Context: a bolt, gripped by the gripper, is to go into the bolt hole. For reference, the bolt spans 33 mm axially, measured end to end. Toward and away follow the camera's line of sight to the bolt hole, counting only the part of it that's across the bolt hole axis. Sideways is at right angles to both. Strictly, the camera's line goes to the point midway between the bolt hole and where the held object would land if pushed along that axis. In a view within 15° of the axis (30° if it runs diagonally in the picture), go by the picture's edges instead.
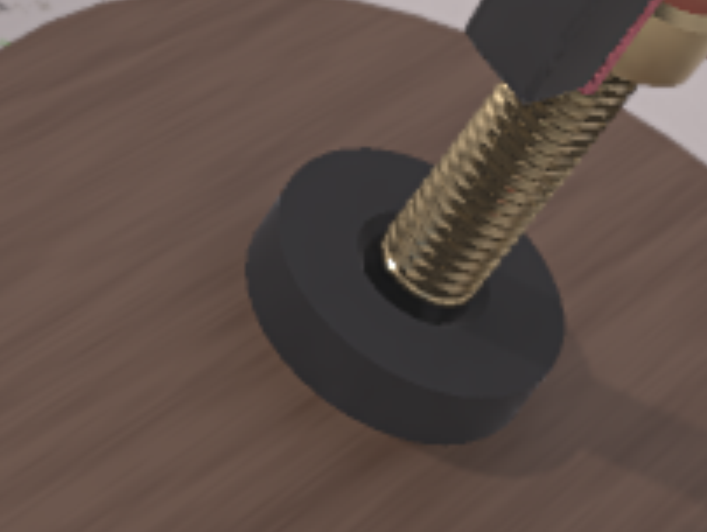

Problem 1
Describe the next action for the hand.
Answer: It's lined up and straight, so slide it straight in.
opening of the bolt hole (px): (423, 268)
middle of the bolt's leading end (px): (426, 266)
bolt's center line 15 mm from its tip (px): (530, 133)
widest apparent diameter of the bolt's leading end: 104 px
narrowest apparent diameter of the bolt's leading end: 63 px
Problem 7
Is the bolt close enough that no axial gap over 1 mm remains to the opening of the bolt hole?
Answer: yes
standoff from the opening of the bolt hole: 0.7 mm
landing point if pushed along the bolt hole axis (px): (422, 272)
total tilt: 2 degrees
